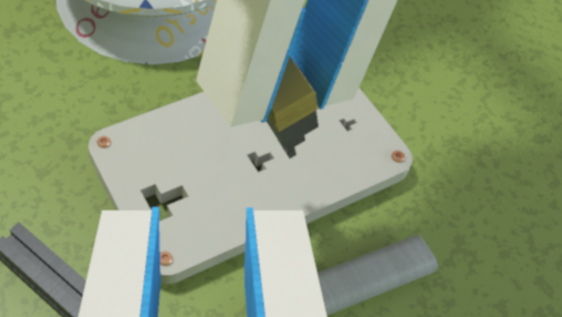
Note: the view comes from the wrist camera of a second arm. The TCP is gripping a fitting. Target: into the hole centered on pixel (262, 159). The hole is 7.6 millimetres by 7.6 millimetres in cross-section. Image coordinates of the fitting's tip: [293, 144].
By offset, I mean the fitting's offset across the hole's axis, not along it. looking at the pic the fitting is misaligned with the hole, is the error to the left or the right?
to the right

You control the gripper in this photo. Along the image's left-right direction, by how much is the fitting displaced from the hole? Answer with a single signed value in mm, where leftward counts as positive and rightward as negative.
-8.3 mm

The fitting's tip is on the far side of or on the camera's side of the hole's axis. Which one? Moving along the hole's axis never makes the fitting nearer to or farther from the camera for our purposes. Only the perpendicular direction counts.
camera's side

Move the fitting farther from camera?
Yes

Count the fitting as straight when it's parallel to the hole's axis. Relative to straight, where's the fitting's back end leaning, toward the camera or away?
It's leaning toward the camera.

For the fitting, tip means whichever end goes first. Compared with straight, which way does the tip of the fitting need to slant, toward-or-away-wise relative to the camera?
Toward the camera
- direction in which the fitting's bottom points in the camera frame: [0.19, 0.38, 0.91]
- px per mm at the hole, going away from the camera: 2.5
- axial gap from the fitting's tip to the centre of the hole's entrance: 29.7 mm
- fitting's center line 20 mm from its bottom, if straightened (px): [304, 100]
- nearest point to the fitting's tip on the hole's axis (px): [273, 102]
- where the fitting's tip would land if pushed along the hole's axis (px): [280, 198]
